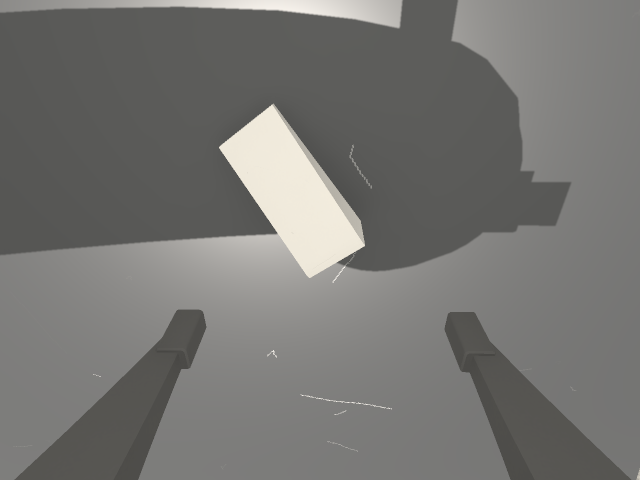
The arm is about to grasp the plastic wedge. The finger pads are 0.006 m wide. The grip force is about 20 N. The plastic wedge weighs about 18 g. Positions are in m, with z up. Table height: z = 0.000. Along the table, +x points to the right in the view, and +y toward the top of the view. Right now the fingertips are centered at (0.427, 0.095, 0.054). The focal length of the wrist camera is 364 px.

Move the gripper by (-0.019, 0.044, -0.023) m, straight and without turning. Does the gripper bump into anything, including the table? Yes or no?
No
